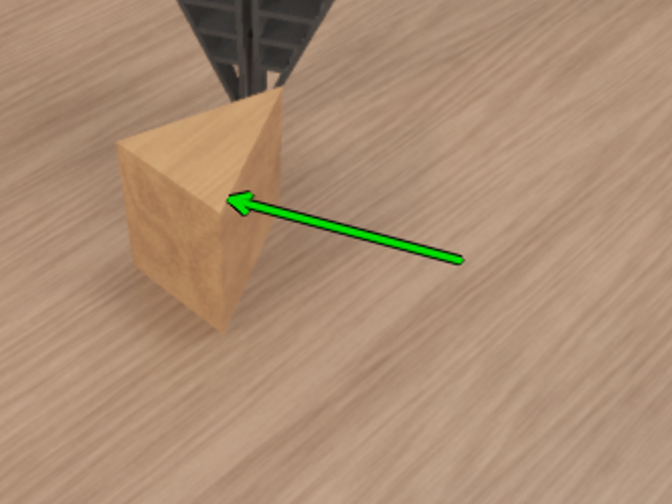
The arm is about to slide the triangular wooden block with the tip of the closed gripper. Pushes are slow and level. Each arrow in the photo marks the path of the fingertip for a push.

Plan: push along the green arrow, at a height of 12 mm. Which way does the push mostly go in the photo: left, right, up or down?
left

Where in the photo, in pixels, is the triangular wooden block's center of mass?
[210, 210]

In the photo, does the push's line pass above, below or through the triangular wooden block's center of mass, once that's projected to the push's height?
Above it

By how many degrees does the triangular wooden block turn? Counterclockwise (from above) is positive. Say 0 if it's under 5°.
64
